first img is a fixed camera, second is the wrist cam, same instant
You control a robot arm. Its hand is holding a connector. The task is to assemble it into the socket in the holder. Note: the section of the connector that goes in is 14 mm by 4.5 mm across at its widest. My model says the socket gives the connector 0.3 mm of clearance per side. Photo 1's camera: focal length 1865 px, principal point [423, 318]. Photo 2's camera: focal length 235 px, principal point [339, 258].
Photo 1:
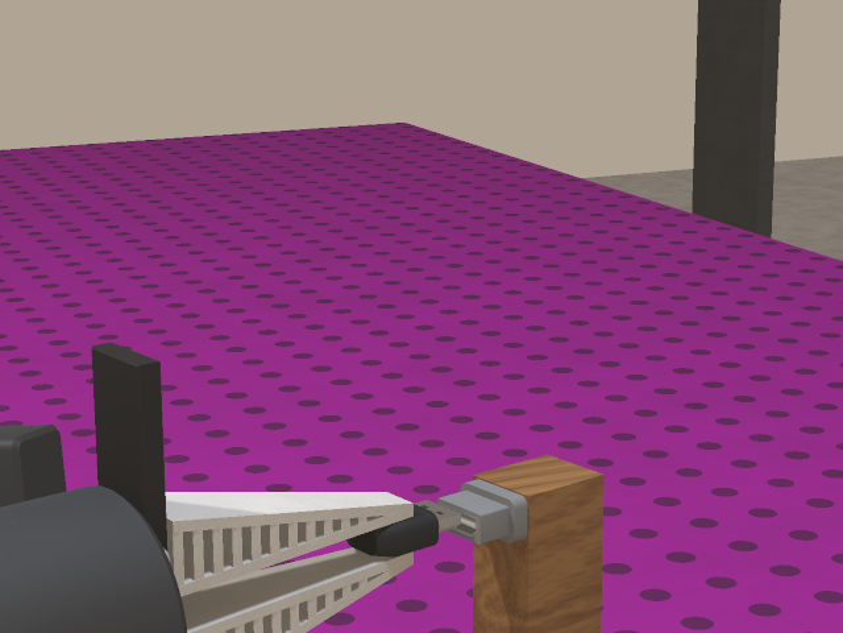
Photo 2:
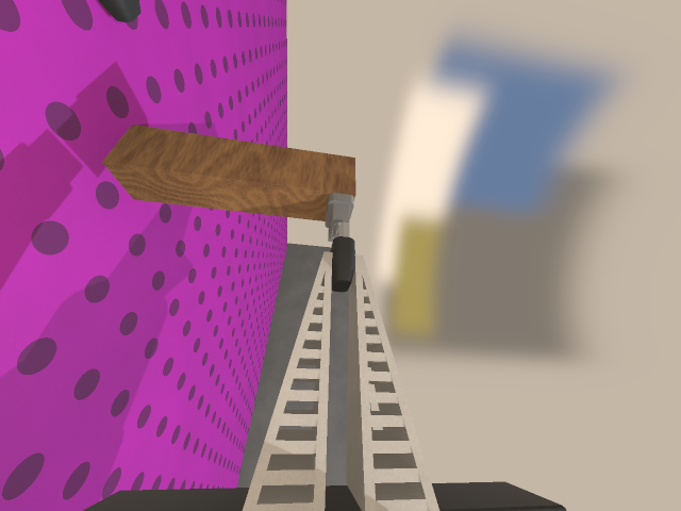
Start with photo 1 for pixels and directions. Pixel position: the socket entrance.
[458, 521]

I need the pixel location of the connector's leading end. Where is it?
[444, 514]

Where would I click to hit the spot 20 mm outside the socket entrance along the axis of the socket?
[399, 538]

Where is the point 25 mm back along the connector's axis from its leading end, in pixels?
[370, 535]

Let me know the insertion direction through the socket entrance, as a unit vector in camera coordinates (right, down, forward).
[0.77, -0.16, 0.61]

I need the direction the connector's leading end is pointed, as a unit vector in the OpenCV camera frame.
[0.76, -0.15, 0.63]

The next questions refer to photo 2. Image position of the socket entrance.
[338, 231]

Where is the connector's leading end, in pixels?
[342, 230]

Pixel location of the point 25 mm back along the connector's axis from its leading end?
[341, 279]

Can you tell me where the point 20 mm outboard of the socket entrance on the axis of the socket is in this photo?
[337, 268]

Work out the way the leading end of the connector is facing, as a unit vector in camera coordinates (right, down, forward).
[0.02, -0.87, 0.49]

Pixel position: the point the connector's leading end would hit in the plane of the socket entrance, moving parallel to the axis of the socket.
[342, 227]

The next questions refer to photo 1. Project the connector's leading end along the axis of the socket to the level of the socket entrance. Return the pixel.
[449, 512]

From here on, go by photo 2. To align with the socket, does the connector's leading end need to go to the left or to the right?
left

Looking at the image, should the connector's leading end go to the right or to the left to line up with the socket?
left

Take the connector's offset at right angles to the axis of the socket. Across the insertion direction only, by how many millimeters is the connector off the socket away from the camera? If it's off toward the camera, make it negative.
-3.4 mm

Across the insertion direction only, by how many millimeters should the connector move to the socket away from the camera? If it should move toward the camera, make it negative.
+3.4 mm

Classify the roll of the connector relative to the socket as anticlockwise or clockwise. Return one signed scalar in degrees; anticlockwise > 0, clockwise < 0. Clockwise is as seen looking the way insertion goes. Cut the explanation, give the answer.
0

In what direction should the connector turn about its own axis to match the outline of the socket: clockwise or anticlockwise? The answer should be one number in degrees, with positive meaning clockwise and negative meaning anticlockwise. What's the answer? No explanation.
0

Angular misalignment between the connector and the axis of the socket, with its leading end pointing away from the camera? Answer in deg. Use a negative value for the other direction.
-1
